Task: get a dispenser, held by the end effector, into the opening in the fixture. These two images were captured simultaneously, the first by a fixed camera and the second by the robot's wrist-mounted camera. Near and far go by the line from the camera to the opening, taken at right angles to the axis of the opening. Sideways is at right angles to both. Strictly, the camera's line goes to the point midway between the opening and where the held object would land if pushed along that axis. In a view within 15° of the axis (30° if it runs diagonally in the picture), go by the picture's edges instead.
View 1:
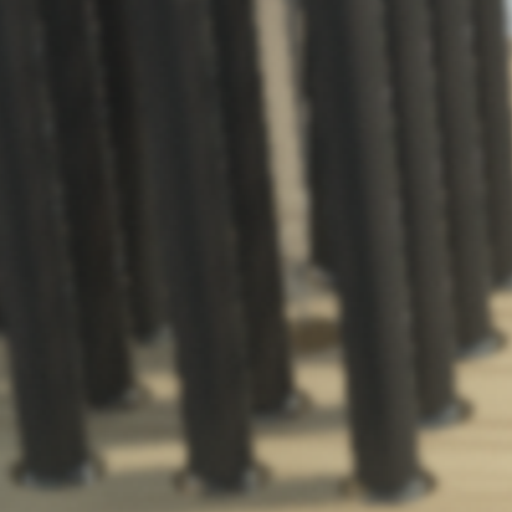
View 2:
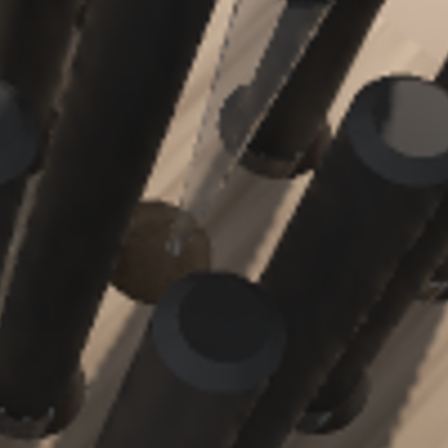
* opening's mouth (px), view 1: (304, 335)
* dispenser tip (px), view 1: (303, 323)
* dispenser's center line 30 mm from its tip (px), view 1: (272, 20)
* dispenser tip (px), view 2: (175, 248)
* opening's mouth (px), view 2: (154, 251)
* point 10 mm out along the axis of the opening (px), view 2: (181, 186)
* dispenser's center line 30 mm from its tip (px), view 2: (273, 20)
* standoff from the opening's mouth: 1.8 mm
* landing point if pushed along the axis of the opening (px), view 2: (170, 259)
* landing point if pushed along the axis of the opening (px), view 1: (305, 340)
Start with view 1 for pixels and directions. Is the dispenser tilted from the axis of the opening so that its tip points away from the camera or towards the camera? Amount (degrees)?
0°
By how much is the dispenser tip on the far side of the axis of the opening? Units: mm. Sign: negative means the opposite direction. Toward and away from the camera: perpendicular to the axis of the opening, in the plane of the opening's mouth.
-1.3
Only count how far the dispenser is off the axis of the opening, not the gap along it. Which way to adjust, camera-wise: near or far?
Far.
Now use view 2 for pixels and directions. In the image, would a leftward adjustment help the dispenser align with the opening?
Yes
